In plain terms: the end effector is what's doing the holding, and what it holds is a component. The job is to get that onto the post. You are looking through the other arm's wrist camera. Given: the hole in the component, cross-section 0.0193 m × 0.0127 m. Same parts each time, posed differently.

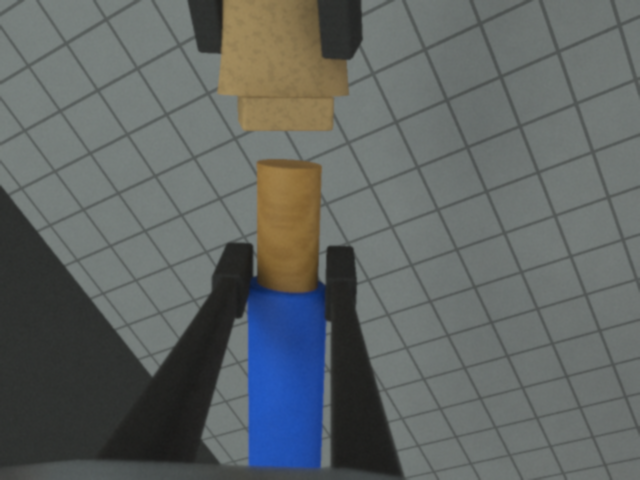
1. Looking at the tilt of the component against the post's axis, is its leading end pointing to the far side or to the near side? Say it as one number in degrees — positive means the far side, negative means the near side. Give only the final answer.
0.0

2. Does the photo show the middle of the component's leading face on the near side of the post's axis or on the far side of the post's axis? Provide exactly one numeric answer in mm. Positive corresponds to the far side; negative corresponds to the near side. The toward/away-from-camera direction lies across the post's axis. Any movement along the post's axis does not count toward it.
+6.0

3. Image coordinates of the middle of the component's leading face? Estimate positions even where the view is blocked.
(284, 125)

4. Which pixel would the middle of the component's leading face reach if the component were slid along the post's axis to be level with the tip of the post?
(283, 159)

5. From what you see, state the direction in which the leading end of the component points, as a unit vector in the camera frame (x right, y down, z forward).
[-0.03, 0.95, 0.32]

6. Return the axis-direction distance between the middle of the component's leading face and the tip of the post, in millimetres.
9.1 mm

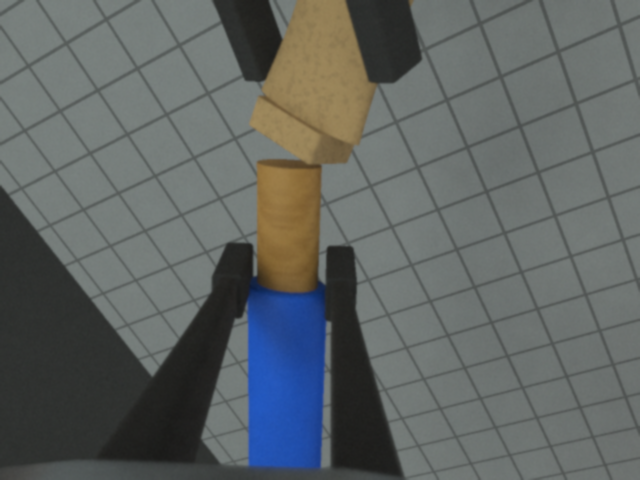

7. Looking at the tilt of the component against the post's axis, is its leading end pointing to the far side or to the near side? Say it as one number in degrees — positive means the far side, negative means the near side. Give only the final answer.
+7.0

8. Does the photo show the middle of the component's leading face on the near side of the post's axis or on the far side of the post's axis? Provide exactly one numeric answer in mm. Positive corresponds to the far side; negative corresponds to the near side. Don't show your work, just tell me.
+3.5

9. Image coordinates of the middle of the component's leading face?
(297, 144)

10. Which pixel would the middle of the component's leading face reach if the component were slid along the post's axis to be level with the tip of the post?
(297, 161)

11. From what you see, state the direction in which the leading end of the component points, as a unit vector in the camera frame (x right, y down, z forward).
[-0.35, 0.85, 0.40]

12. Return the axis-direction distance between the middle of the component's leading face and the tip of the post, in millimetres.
4.7 mm

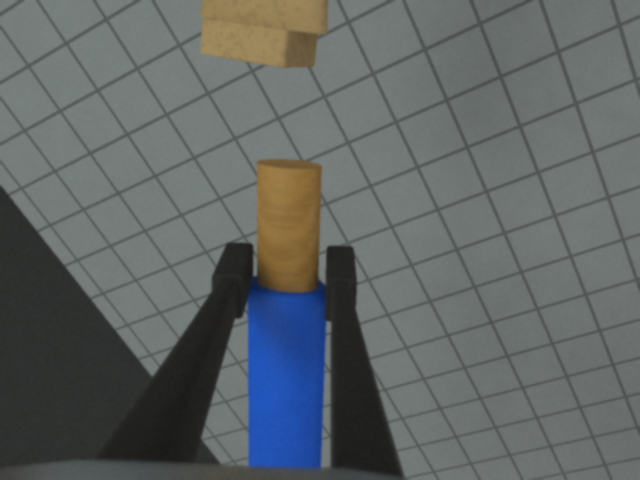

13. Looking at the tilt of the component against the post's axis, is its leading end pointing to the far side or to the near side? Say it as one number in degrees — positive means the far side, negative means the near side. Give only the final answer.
+0.9

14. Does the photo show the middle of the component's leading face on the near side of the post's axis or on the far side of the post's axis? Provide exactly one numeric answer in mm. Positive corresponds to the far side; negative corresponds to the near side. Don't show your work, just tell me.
-2.2

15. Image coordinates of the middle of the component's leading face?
(258, 60)

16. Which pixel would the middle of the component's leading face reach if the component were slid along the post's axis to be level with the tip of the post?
(258, 165)

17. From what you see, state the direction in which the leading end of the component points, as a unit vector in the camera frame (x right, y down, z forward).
[-0.12, 0.94, 0.33]

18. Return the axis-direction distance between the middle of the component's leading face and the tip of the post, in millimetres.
26.4 mm
